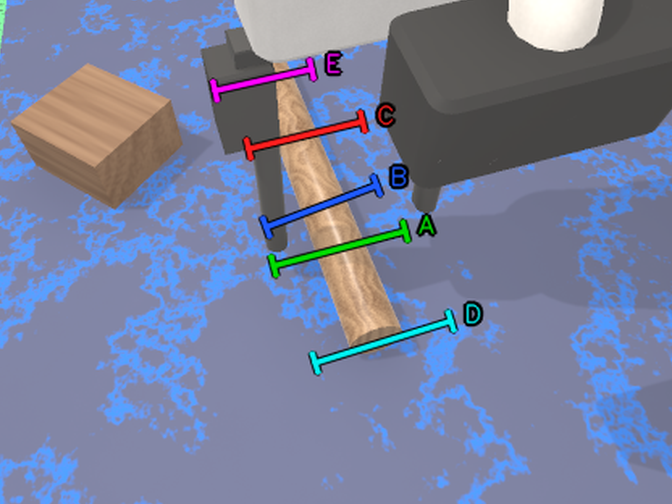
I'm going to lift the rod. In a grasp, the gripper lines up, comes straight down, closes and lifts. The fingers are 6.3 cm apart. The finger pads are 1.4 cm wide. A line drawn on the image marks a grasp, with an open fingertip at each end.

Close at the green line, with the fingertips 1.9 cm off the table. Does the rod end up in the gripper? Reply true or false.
false
